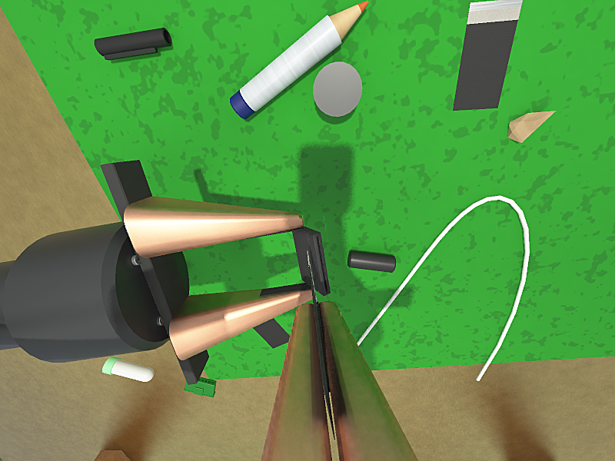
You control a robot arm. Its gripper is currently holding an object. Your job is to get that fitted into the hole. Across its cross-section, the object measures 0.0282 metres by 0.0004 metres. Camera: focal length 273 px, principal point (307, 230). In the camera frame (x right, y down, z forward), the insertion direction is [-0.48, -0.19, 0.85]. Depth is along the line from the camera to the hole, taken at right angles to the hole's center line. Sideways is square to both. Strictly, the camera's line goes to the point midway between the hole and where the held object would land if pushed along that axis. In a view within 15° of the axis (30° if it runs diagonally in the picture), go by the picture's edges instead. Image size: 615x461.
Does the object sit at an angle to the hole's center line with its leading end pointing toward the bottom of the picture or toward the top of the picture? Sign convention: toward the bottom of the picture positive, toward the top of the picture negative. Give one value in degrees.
-29
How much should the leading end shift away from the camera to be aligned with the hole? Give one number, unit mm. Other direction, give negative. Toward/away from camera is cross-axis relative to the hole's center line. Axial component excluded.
4.2
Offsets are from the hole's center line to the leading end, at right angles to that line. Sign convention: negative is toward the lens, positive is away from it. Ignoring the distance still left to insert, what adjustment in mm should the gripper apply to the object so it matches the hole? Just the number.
4.2
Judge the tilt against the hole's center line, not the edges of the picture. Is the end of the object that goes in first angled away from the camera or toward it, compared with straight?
away
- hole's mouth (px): (322, 265)
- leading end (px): (312, 276)
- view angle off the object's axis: 40°
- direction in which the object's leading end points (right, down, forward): [-0.07, -0.50, 0.86]
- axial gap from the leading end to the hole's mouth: 3.1 mm
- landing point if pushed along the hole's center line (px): (308, 273)
